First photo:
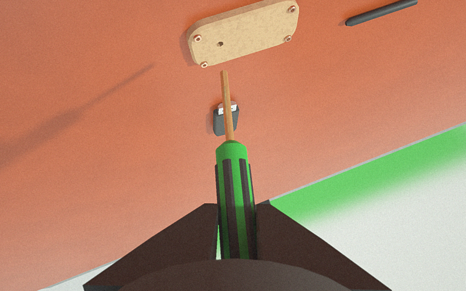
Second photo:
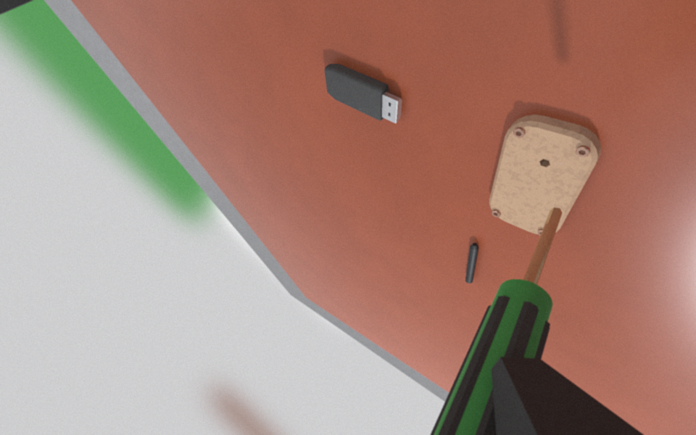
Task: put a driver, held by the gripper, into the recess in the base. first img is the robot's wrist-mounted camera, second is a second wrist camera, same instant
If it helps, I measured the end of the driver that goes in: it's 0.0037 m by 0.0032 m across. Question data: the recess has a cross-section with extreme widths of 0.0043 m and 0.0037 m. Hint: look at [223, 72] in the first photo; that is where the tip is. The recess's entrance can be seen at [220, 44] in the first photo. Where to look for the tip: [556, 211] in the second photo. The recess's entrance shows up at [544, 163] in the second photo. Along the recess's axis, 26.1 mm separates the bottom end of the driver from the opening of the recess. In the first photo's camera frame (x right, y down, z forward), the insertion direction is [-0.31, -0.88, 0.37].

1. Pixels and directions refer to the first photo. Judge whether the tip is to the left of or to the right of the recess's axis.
Left

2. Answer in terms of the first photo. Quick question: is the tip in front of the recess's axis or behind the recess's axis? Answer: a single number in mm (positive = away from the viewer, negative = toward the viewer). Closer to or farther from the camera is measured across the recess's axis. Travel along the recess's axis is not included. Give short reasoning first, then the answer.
The first photo: tip at [223, 72], recess at [220, 44]
The second photo: tip at [556, 211], recess at [544, 163]
Let g be the gap along the axis, d the offset away from the first photo's camera, and s the offset to the right in the first photo
s ≈ -3.4 mm
In the first photo it looks 12.5 mm out along the axis: 0.78 g + 0.62 d + 0.01 s = 12.5
In the second photo it looks 11.3 mm across the axis (right is positive): -0.96 d + 0.27 s = 11.3
Solving: g = 26.2 mm, d = -12.7 mm
Answer: -12.7

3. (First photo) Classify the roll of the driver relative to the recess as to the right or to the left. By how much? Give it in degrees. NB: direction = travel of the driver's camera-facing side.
Unclear from this view: somewhere between 16° left and 16° right. I'd look again from closer, or from another side.

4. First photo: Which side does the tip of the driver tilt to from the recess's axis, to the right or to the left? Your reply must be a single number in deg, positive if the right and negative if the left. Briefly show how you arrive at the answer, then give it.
Tip at [223, 72]
50 mm back along its center line: [232, 167]
If it were straight, that would be at [258, 165]
The difference has a component of 24.7 px to the left
At about 2.39 px/mm, that's 24.7 / 2.39 = 10.3 mm
Its back end leans asin(10.3 / 50) = 12° that way, so its tip points to the right
Answer: 12

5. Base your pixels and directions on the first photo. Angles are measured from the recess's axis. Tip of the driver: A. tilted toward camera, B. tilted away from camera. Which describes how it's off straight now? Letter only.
B

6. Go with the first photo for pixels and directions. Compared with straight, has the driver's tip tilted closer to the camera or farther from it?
Farther from the camera.

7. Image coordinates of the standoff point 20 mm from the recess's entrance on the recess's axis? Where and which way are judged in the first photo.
[231, 73]

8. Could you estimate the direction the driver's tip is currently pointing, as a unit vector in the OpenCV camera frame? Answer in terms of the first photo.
[-0.09, -0.89, 0.46]

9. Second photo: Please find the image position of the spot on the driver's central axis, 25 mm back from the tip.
[539, 257]

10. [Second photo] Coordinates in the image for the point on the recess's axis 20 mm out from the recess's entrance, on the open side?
[524, 195]

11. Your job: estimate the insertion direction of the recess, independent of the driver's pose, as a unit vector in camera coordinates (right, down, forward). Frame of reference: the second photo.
[0.62, -0.68, 0.39]

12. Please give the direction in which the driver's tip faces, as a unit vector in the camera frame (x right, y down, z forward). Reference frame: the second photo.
[0.57, -0.56, 0.60]

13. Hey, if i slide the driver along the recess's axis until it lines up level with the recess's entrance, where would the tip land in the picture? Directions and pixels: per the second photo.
[582, 164]

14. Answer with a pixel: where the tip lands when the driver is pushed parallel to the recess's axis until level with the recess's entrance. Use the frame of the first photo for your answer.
[208, 31]
